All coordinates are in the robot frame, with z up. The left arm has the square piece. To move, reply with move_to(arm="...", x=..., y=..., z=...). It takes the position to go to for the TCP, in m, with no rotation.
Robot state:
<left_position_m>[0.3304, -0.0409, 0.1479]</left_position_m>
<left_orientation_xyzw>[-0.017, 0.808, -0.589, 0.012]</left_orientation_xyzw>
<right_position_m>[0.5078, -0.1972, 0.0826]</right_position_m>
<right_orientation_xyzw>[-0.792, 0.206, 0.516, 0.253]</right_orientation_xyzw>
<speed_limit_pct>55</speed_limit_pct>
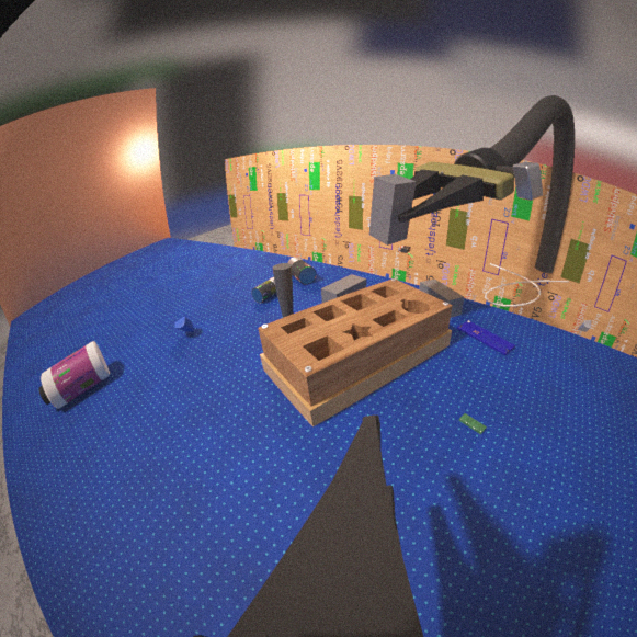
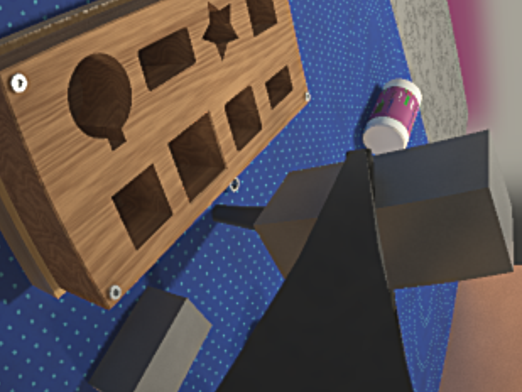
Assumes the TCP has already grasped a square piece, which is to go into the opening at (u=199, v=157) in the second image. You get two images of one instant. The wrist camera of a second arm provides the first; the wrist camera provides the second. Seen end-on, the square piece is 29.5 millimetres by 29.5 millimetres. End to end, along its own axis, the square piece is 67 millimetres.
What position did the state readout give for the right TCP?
[0.5078, -0.1972, 0.0826]
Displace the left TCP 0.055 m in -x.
move_to(arm="left", x=0.2754, y=-0.0409, z=0.1479)
